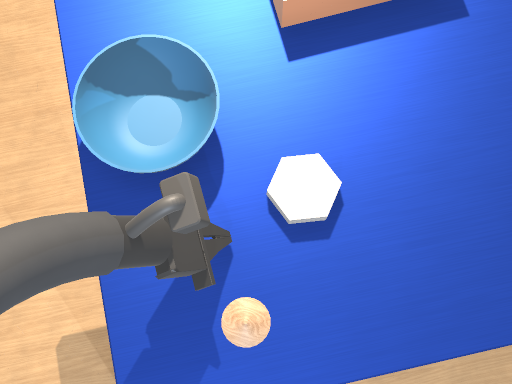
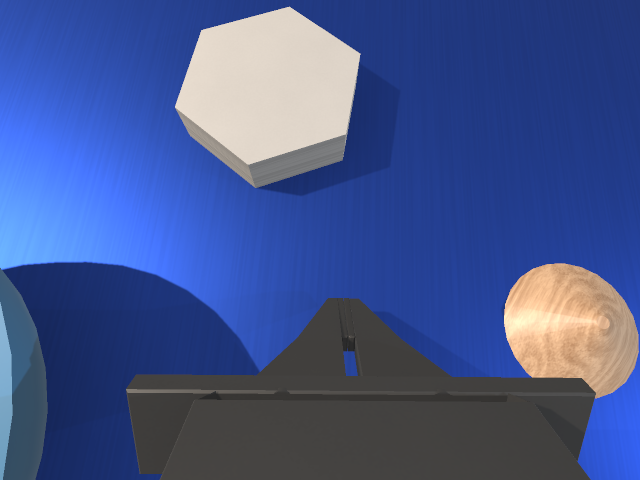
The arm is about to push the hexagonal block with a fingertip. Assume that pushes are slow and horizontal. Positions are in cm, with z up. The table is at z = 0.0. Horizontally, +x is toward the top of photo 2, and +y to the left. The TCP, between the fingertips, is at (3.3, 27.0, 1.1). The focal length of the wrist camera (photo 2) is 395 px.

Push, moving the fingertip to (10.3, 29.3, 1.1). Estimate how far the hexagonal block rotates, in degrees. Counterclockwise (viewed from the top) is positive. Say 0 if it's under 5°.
0

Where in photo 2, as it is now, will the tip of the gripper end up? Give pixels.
(286, 141)

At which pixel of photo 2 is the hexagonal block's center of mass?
(272, 95)

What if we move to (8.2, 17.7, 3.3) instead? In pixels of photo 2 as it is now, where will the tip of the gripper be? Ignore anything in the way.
(601, 161)

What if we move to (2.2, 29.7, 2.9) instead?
(262, 329)
